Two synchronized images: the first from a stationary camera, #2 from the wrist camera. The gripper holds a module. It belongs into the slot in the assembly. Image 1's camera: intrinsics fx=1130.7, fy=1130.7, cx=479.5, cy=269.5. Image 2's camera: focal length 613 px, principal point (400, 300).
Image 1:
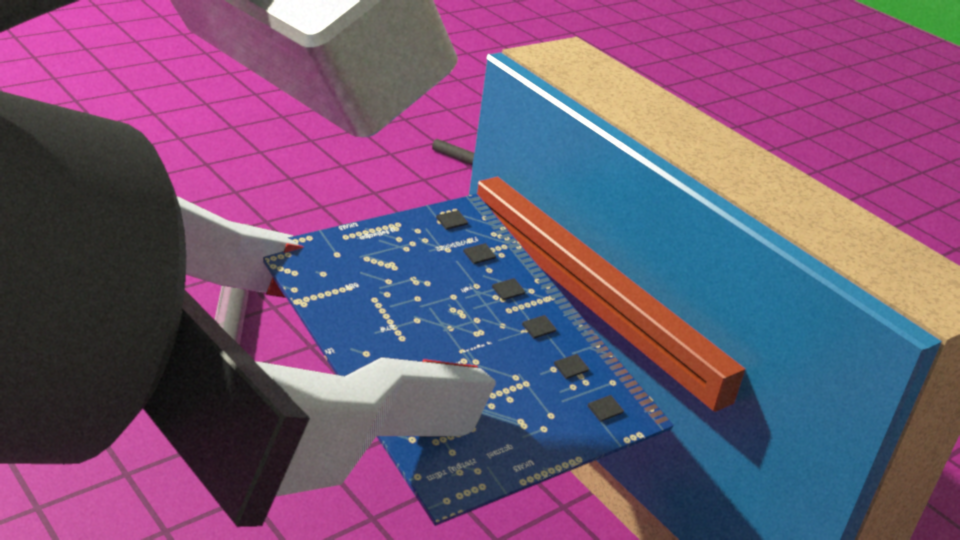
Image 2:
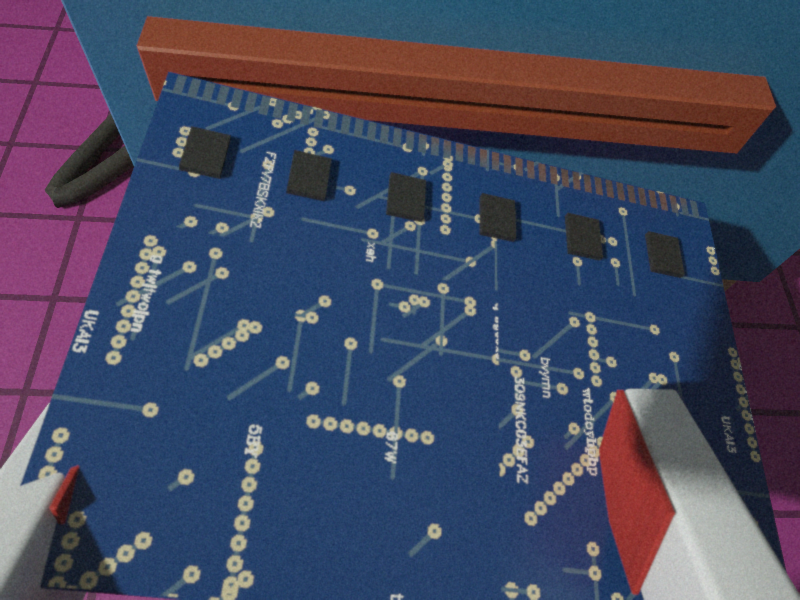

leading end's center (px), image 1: (567, 301)
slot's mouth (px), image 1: (584, 286)
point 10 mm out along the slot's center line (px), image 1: (554, 295)
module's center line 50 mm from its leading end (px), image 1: (400, 353)
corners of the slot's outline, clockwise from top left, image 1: (488, 204), (701, 377), (699, 383), (487, 210)
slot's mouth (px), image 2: (460, 105)
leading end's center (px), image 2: (459, 145)
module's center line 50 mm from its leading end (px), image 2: (451, 461)
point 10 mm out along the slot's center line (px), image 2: (460, 153)
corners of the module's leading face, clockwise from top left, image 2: (184, 74), (693, 199), (687, 204), (184, 82)
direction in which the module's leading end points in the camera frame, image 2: [0.07, -0.87, 0.48]
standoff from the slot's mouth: 5.6 mm
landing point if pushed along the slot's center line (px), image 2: (458, 119)
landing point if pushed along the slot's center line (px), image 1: (583, 296)

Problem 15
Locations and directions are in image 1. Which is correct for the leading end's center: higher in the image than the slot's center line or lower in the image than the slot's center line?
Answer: lower

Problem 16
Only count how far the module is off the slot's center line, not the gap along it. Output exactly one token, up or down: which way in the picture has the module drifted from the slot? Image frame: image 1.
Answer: down

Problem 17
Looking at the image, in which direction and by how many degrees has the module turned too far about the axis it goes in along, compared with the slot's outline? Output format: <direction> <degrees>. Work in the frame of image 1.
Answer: clockwise 10

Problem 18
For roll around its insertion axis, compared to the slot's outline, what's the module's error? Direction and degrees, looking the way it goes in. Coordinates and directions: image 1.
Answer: Clockwise 10°

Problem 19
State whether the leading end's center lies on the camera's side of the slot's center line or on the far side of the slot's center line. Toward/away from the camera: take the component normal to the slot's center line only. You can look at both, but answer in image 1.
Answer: far side

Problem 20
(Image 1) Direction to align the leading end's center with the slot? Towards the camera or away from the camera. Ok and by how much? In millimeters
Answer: towards, 1.9 mm

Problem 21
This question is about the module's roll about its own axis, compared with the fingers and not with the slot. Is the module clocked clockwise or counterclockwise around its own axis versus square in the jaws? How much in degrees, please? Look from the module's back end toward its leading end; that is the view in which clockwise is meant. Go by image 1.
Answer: clockwise, 14°

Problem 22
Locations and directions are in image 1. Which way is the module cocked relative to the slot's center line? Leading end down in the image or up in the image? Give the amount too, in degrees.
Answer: down, 1°

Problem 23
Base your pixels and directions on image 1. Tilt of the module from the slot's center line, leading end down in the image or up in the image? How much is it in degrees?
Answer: down, 1°

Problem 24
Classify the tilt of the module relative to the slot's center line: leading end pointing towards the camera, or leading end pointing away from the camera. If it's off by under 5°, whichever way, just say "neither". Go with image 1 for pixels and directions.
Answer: neither

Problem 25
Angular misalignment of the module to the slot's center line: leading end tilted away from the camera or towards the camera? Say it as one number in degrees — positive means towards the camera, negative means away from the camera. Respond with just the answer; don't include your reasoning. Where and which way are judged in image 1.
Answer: +1

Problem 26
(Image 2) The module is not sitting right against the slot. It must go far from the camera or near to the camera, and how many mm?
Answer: Near to the camera, by 3.0 mm.

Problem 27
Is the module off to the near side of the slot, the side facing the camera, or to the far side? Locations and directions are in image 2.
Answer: far
